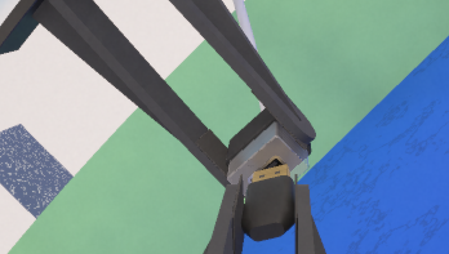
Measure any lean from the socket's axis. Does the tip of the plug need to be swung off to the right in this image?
No.
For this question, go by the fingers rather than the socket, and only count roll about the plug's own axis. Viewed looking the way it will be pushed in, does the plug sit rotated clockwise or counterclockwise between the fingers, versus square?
counterclockwise
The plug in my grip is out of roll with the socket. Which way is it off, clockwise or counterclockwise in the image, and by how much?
Clockwise, by 28.3°.
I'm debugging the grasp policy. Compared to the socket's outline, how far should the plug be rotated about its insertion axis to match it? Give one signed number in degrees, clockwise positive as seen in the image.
-28.3°
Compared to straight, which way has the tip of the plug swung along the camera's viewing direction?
Away from the camera
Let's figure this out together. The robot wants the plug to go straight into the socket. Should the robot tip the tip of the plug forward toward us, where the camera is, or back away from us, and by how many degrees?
Forward toward us, 4.2 degrees.
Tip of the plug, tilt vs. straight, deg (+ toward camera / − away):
-4.2°
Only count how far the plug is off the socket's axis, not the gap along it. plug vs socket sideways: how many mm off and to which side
1 mm, right
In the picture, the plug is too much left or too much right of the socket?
Too much right
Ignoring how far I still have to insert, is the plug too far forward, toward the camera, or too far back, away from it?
It's too far forward.
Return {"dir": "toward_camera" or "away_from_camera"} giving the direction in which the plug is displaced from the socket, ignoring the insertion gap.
{"dir": "toward_camera"}
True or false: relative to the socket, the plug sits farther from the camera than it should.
False
